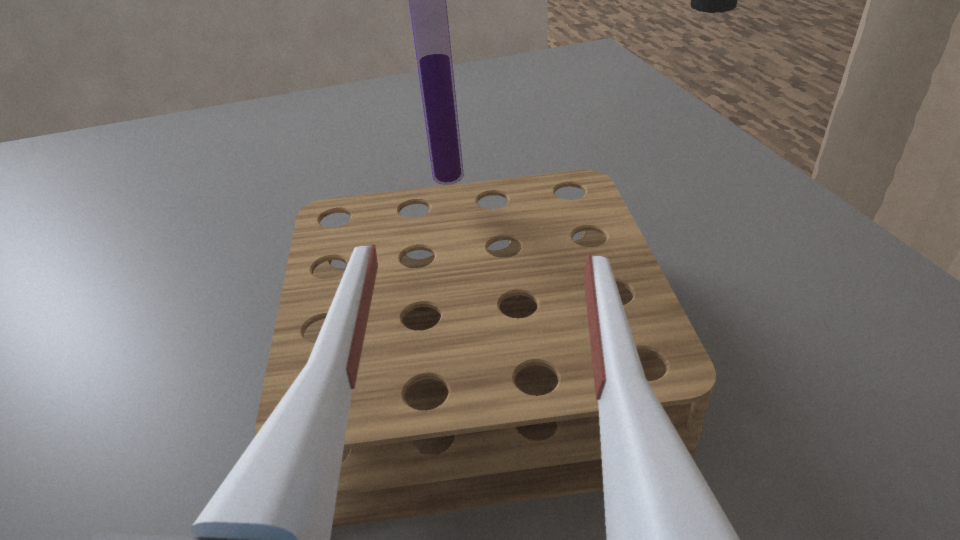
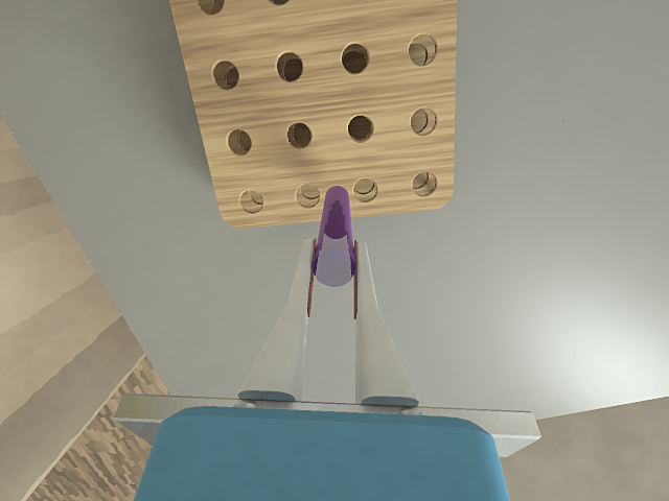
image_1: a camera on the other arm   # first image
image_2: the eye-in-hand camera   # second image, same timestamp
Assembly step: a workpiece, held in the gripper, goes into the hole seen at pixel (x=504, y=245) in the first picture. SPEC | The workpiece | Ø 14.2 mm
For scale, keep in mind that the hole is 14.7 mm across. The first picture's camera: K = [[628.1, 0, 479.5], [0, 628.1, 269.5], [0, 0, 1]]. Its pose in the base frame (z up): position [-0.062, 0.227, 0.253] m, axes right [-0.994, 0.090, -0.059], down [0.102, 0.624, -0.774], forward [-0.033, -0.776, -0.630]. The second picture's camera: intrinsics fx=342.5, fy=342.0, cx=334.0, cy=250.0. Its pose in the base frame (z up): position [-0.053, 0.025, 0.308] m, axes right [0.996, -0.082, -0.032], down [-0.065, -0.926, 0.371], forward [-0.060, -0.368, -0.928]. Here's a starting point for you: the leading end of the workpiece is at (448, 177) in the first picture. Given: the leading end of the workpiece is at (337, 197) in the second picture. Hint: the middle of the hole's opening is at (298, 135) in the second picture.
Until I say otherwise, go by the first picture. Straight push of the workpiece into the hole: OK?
Not yet. Shift the workpiece 22.1 mm right and 34.9 mm towards the camera. Then push it straight in.
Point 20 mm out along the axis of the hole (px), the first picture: (502, 206)
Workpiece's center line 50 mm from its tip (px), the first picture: (435, 69)
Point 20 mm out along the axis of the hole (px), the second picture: (294, 137)
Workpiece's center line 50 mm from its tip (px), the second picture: (336, 223)
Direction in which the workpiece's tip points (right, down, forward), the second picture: [0.02, -0.39, 0.92]
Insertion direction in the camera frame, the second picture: [0.03, -0.37, 0.93]
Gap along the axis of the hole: 14.5 mm
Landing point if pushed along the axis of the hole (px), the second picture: (337, 192)
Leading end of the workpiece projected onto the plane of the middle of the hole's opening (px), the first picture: (451, 204)
